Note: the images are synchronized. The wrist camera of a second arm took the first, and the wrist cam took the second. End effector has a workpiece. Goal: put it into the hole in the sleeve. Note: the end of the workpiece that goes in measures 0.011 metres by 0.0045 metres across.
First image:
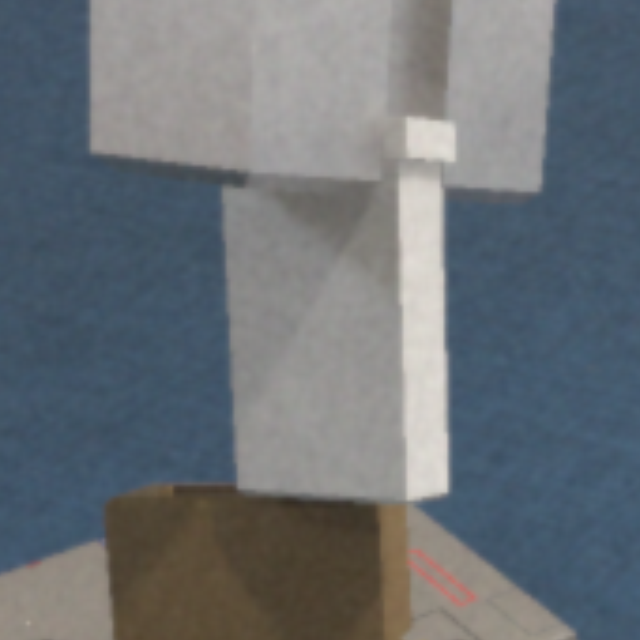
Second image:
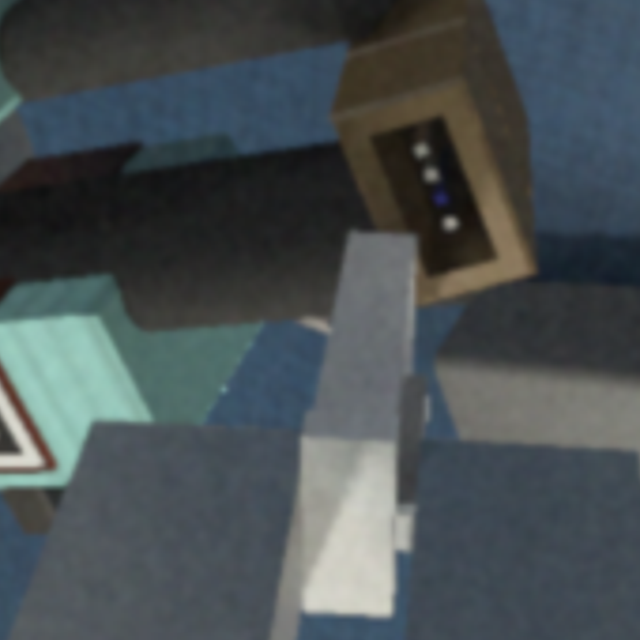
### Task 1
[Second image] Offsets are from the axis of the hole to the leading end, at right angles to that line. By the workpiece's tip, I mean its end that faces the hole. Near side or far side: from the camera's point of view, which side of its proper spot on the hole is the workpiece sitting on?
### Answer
Far side
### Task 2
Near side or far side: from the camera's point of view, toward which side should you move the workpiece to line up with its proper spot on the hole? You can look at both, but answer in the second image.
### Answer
Near side
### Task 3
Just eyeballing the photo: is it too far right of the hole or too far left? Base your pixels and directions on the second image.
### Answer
It's too far left.
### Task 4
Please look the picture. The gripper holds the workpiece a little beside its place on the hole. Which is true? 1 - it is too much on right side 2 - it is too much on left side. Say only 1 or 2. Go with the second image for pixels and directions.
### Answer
2
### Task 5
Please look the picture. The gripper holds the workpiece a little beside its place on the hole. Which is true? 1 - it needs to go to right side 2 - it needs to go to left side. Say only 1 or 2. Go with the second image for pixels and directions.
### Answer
1
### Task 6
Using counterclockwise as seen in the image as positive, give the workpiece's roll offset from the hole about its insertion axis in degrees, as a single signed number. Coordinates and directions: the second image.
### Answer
-21
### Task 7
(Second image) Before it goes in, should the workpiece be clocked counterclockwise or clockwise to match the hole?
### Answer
counterclockwise
